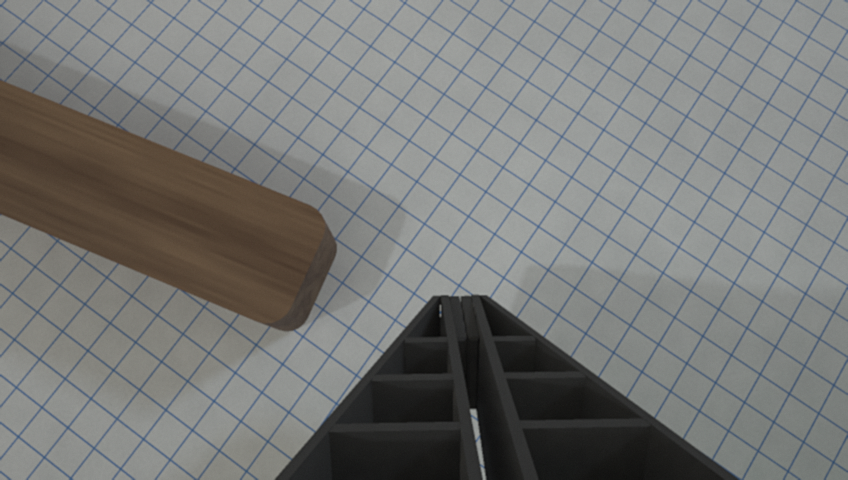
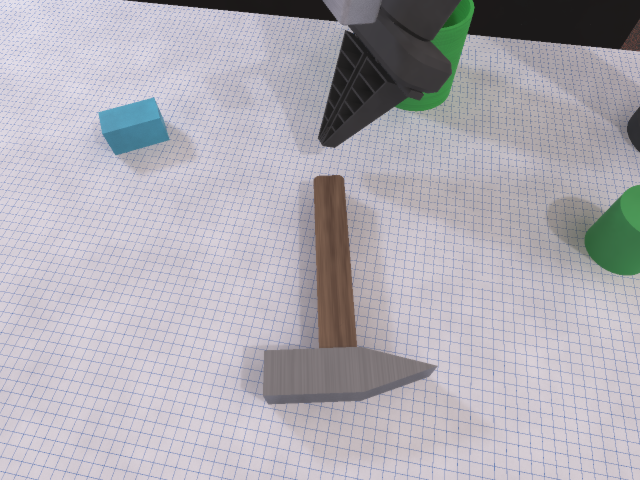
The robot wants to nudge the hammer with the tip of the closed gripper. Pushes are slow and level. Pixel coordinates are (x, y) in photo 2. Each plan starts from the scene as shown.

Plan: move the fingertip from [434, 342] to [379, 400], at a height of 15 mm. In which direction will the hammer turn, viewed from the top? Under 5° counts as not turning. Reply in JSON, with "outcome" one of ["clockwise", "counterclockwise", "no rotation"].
{"outcome": "clockwise"}

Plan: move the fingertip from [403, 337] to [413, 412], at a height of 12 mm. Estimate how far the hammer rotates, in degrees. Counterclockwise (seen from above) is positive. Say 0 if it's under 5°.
-28

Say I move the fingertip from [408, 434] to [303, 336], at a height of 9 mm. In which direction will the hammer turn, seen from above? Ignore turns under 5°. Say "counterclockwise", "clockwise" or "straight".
counterclockwise

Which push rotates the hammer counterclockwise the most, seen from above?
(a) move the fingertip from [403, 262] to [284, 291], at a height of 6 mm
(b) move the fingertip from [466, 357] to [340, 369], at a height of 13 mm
(a)
